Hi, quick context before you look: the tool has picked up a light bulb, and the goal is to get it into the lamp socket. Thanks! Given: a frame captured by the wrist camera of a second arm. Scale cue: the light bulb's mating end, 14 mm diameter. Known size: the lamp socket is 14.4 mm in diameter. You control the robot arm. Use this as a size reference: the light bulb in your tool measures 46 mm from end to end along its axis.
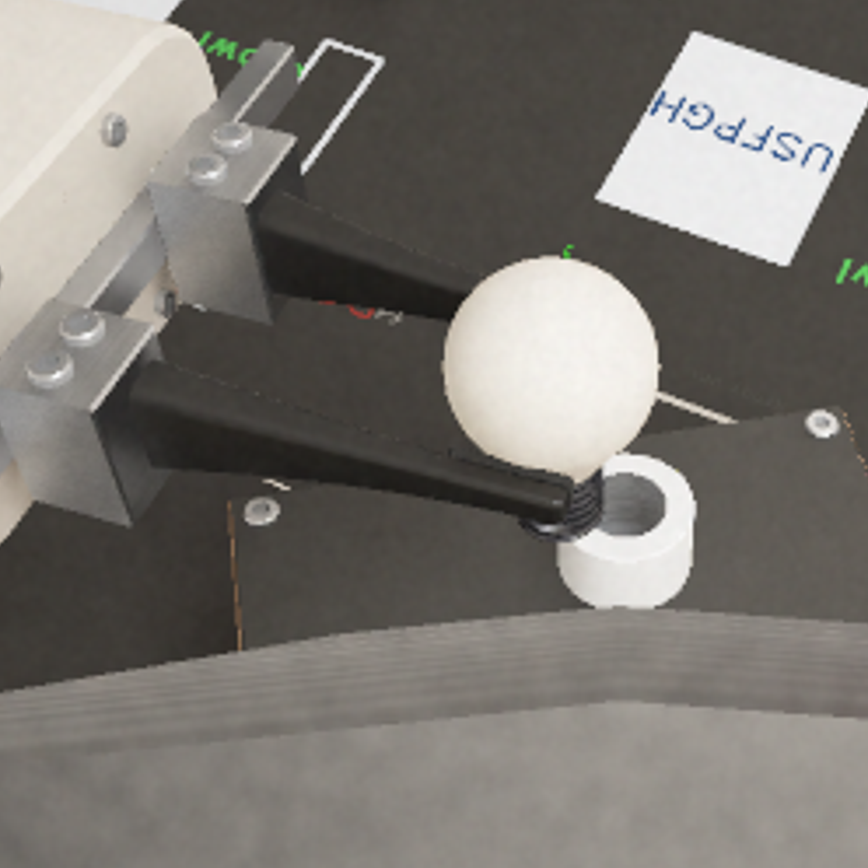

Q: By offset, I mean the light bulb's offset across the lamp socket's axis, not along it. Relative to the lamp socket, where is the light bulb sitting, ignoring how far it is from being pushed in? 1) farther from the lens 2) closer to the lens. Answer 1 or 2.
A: 2
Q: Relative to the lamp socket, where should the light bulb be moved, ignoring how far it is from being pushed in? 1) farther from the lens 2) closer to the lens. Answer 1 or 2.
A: 1
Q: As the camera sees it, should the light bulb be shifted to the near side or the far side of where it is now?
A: the far side
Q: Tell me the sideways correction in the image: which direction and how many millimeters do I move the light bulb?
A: Right, 10.6 mm
